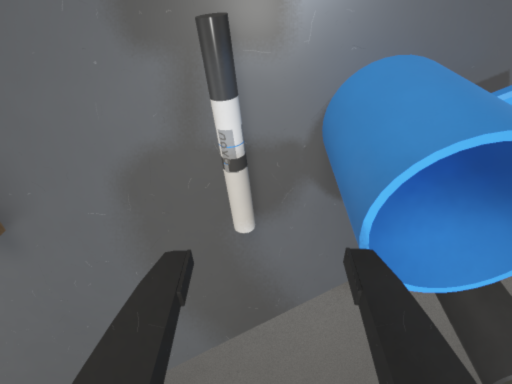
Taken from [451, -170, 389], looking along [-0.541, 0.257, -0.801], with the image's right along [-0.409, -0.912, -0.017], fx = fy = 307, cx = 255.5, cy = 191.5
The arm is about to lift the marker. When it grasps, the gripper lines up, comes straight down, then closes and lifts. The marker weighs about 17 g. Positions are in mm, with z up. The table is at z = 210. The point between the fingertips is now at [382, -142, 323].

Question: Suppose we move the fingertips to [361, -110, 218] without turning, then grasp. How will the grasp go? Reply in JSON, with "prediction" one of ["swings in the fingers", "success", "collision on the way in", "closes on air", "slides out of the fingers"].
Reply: {"prediction": "success"}

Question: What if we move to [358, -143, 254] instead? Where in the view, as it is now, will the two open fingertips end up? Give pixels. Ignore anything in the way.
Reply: [241, 186] and [330, 184]

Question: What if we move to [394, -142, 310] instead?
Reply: [182, 204] and [326, 202]
